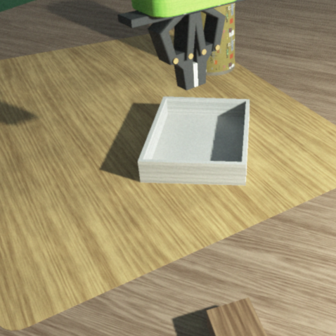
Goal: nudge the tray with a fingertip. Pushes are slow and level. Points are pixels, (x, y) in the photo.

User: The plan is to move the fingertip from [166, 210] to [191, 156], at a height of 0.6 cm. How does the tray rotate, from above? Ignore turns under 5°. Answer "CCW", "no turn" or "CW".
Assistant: no turn
